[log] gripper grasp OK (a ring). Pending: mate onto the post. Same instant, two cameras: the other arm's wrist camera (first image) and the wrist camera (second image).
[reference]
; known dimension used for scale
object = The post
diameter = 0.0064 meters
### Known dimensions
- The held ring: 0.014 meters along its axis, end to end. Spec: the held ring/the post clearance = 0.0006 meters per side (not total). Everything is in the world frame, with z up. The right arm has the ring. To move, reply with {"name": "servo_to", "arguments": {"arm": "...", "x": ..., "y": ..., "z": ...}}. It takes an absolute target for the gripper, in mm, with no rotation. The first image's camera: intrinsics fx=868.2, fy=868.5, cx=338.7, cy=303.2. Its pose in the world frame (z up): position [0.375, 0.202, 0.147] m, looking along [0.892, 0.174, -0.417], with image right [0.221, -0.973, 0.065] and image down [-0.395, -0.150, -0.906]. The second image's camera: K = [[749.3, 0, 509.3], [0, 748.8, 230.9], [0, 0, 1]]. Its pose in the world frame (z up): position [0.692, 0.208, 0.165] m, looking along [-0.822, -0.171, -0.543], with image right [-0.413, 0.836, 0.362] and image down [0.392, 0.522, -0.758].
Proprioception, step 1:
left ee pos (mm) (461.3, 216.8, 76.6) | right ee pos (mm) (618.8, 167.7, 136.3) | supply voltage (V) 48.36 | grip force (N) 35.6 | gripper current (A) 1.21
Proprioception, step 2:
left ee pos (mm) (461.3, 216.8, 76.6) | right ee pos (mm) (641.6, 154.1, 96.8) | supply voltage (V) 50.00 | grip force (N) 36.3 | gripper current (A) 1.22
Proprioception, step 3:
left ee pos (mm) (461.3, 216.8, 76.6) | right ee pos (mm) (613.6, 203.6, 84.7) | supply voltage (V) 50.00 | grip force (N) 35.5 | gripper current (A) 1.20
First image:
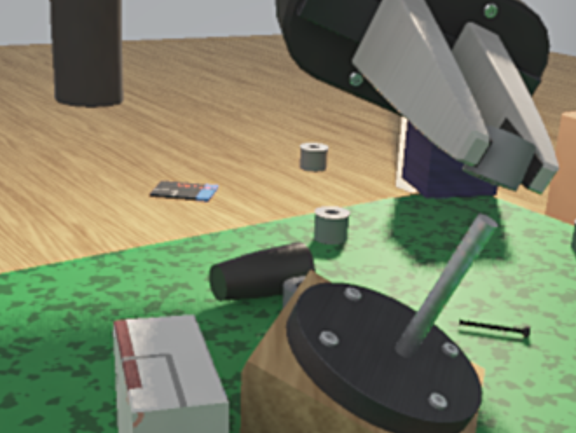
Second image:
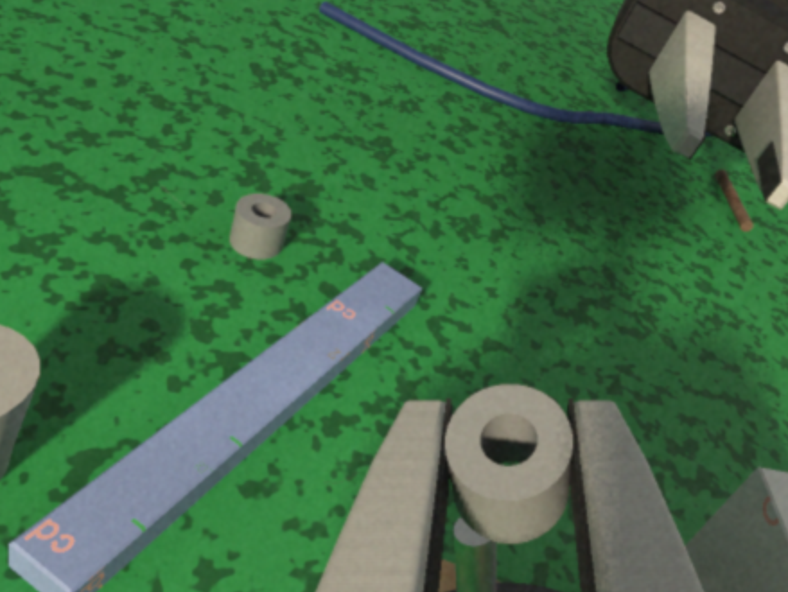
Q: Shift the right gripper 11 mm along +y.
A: {"name": "servo_to", "arguments": {"arm": "right", "x": 613.6, "y": 214.6, "z": 84.7}}
